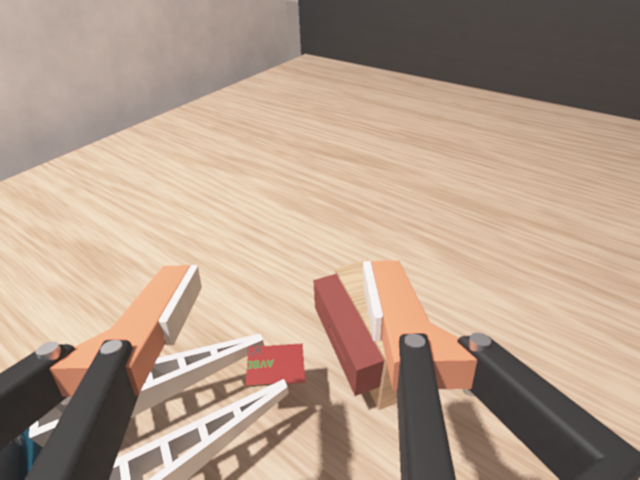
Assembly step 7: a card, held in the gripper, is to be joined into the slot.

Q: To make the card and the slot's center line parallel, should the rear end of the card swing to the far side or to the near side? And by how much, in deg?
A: Near side, 6°
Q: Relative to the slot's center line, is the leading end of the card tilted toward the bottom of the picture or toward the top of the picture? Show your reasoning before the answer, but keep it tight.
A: Leading end at [304, 362]
30 mm back along its center line: [250, 366]
If it were straight, that would be at [252, 380]
The difference has a component of 13.7 px toward the top of the picture
At about 1.87 px/mm, that's 13.7 / 1.87 = 7.3 mm
Its rear end leans asin(7.3 / 30) = 14° that way, so its leading end points toward the bottom of the picture
So: Down
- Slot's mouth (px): [336, 342]
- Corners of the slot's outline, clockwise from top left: [328, 324], [345, 359], [345, 362], [328, 327]
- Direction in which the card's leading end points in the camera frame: [1.00, -0.05, 0.08]
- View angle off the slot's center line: 78°
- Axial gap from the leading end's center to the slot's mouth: 21.7 mm
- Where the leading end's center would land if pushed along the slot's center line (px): [339, 350]
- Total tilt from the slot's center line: 15°
